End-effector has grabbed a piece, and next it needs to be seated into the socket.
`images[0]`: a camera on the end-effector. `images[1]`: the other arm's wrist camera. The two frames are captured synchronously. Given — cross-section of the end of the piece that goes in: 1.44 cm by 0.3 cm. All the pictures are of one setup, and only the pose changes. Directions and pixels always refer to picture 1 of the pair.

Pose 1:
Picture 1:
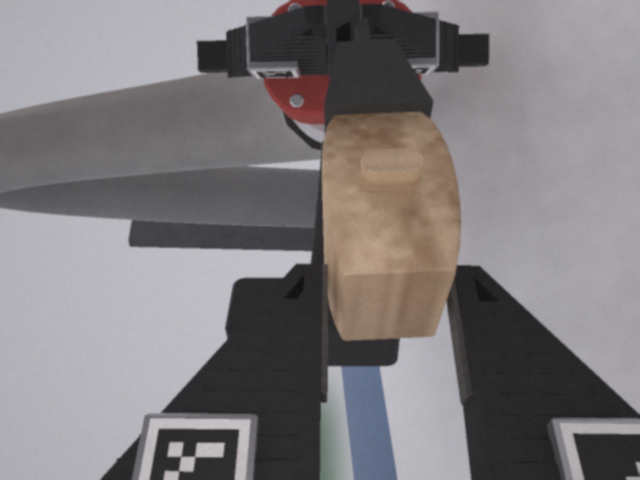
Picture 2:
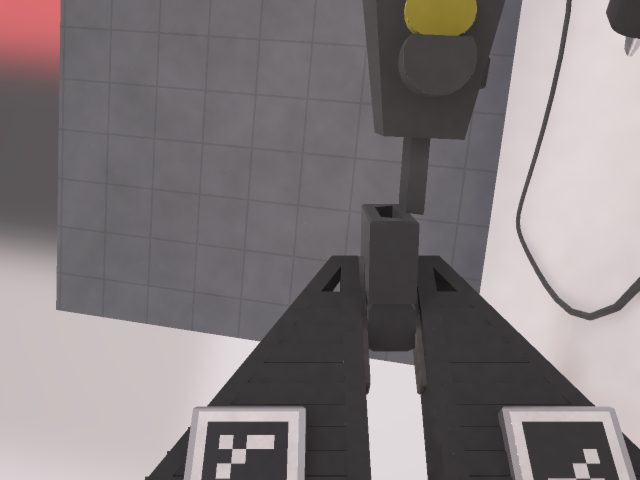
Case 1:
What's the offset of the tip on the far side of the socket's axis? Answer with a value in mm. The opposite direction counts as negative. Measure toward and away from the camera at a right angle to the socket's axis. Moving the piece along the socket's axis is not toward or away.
-2
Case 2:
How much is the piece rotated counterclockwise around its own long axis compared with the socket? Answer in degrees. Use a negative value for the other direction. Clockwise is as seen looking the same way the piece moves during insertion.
-1
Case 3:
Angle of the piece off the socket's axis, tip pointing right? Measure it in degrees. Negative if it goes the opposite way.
-3
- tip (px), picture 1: (360, 40)
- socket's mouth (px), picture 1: (343, 47)
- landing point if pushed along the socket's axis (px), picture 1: (360, 39)
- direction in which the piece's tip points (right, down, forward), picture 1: [-0.03, -0.81, 0.58]
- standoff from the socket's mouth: 0 mm

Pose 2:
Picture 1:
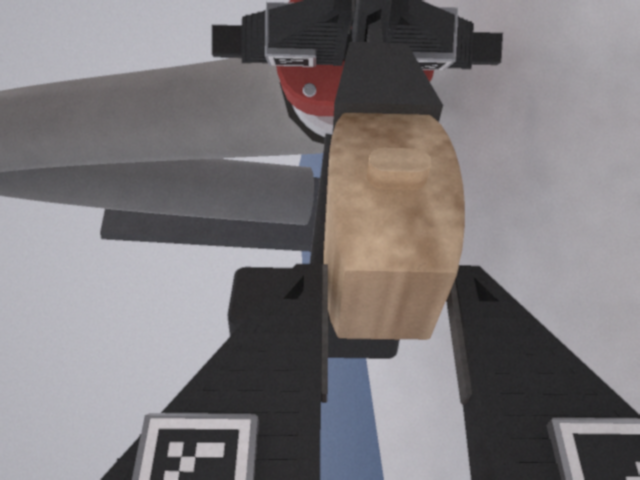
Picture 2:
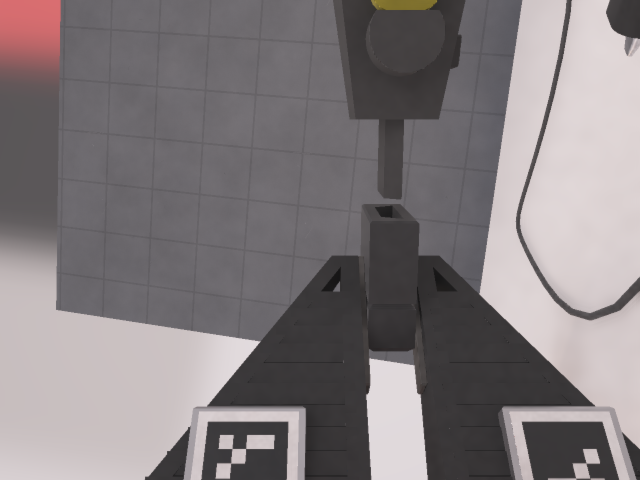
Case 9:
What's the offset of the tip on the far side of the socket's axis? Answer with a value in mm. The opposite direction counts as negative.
0
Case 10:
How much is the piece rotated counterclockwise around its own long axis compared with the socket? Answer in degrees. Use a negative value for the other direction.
0
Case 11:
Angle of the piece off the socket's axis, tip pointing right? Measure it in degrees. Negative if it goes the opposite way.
0
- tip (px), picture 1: (372, 42)
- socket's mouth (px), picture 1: (371, 35)
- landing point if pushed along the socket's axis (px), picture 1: (371, 35)
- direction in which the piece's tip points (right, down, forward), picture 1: [0.01, -0.81, 0.59]
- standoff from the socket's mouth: 3 mm

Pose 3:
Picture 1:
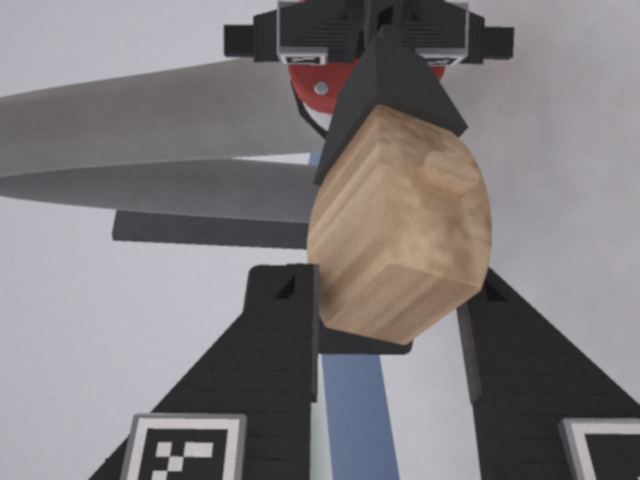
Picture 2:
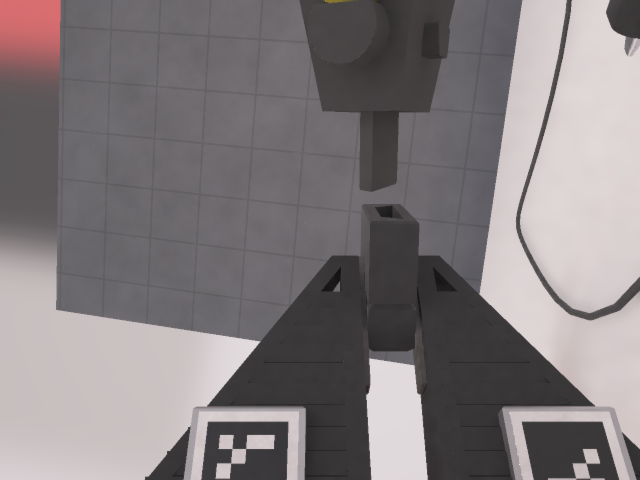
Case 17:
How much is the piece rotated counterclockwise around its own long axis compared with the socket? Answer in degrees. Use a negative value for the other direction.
-25
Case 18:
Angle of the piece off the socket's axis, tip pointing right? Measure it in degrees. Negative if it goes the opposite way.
0
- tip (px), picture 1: (376, 42)
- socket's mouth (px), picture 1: (383, 31)
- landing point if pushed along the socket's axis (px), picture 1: (376, 32)
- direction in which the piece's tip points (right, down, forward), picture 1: [0.01, -0.81, 0.59]
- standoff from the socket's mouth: 5 mm

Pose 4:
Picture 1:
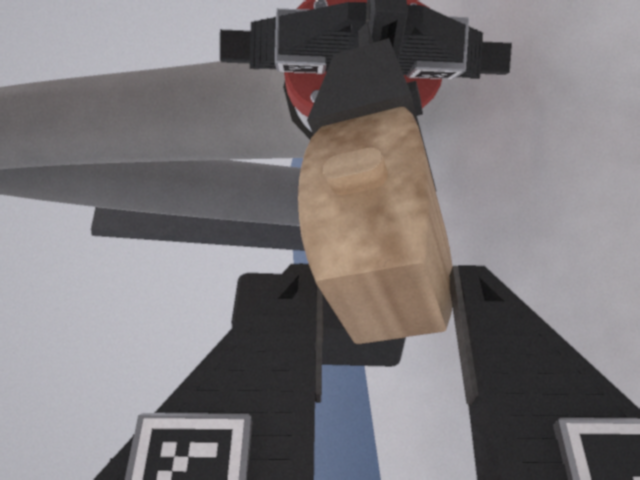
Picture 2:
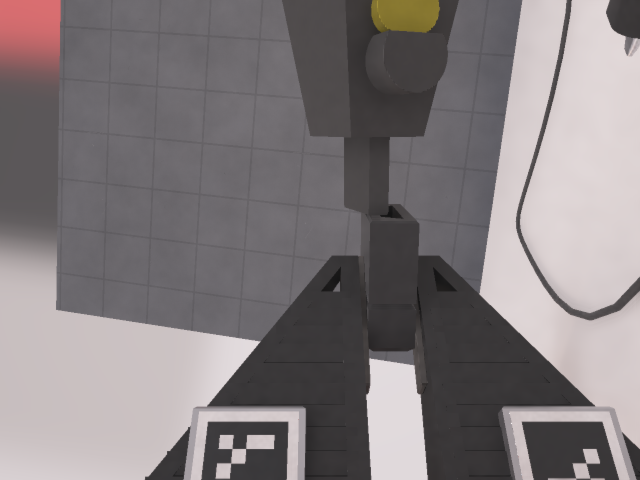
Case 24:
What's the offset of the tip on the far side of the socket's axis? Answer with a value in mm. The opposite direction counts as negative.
-1
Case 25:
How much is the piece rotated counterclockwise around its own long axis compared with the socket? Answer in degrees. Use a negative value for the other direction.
21
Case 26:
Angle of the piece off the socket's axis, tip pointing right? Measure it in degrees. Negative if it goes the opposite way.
0
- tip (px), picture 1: (369, 45)
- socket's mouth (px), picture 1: (386, 46)
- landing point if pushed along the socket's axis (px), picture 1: (368, 45)
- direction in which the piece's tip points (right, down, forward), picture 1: [0.01, -0.80, 0.60]
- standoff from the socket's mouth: 0 mm
